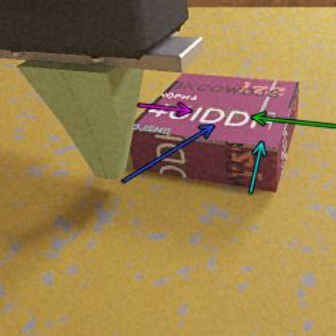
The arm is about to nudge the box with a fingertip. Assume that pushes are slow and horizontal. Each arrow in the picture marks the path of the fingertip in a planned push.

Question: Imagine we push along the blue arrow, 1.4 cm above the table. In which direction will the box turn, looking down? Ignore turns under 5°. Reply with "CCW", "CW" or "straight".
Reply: straight

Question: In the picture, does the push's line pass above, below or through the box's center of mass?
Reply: Through it

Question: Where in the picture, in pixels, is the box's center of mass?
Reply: (221, 122)

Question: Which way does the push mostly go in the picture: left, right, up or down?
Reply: right

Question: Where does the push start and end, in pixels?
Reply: From (123, 181) to (212, 126)
